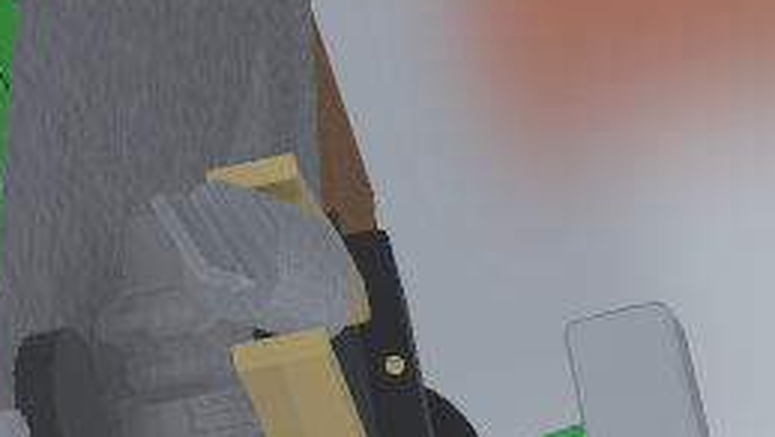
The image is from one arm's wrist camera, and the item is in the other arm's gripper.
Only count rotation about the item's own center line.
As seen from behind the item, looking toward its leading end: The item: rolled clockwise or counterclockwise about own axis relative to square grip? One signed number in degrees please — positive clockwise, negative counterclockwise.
26
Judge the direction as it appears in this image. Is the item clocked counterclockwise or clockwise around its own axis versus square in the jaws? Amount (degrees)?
counterclockwise, 26°
